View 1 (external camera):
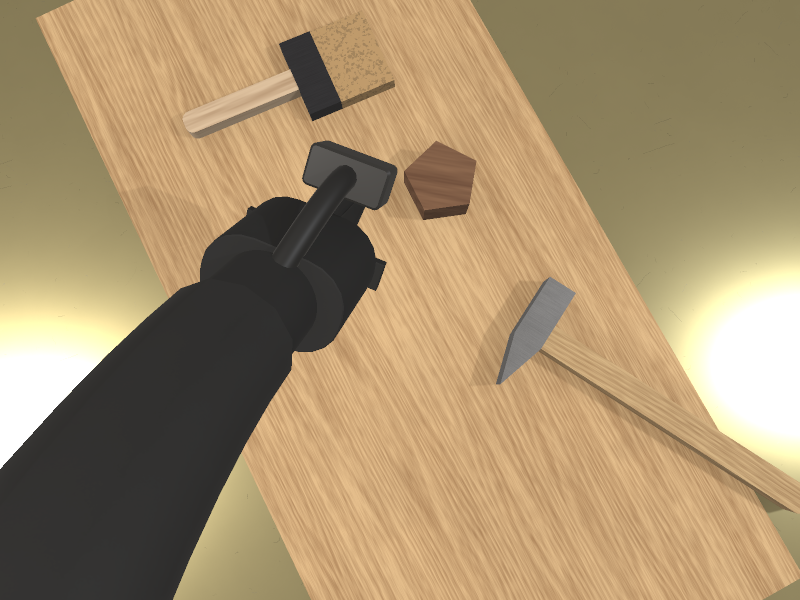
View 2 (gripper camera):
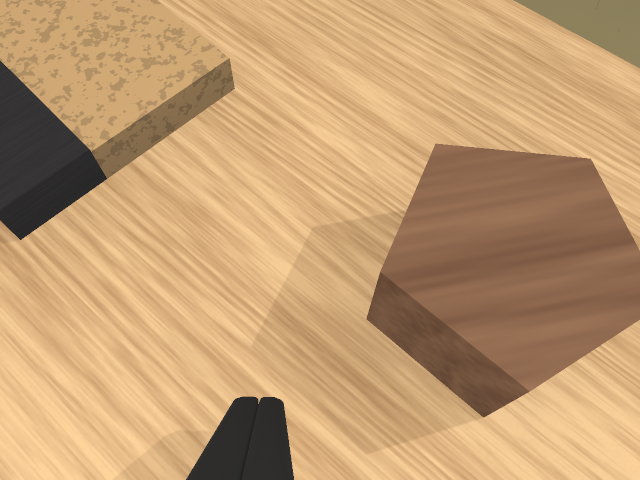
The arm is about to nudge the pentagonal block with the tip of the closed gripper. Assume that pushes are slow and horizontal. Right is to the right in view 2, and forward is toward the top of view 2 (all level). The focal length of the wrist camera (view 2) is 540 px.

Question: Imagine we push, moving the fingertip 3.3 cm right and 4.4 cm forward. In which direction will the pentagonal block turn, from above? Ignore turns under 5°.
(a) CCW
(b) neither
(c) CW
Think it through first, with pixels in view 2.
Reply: The push goes from [259, 404] to [411, 210].
In view 2, it goes mostly up.
The center of mass is at [497, 273].
The push's line passes left of the center of mass.
Pushing up, left of the center of mass, turns it clockwise.
Answer: c
